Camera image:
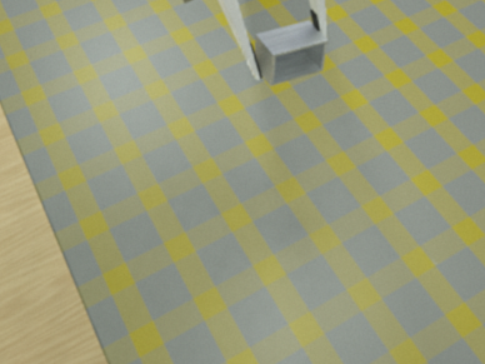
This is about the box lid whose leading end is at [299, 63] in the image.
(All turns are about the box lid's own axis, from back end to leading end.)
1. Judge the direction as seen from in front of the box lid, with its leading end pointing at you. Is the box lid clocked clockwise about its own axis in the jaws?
yes
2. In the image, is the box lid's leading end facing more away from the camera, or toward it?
toward
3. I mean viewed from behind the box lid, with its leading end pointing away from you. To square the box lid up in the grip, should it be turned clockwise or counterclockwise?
clockwise
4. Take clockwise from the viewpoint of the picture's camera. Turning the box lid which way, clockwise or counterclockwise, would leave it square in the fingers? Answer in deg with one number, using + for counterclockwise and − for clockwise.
17
